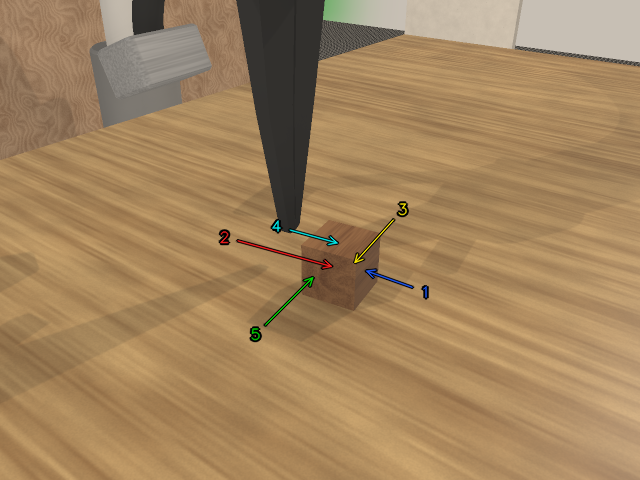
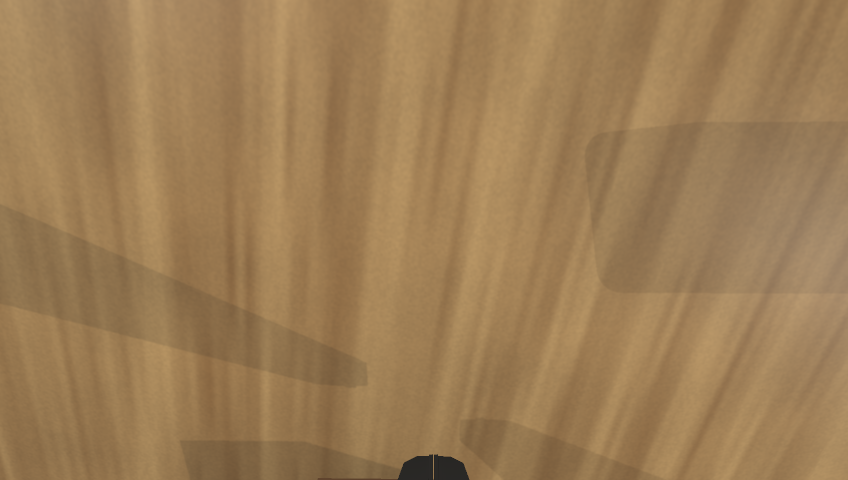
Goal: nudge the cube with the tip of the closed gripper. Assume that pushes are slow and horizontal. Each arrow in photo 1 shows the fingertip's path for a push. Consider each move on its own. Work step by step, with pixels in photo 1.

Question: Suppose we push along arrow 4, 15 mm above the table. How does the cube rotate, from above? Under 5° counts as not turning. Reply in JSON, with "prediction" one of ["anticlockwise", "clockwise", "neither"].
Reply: Center of mass: (340, 263)
Path: (290, 230) to (336, 242)
Looking along the push, its line passes 13 mm left of the center of mass.
Pushing on the left turns it clockwise.
Answer: {"prediction": "clockwise"}

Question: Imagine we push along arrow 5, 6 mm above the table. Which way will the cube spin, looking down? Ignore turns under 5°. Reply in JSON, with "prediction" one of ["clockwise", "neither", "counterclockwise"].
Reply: Center of mass: (340, 263)
Path: (265, 325) to (312, 277)
Looking along the push, its line passes 11 mm left of the center of mass.
Pushing on the left turns it clockwise.
Answer: {"prediction": "clockwise"}
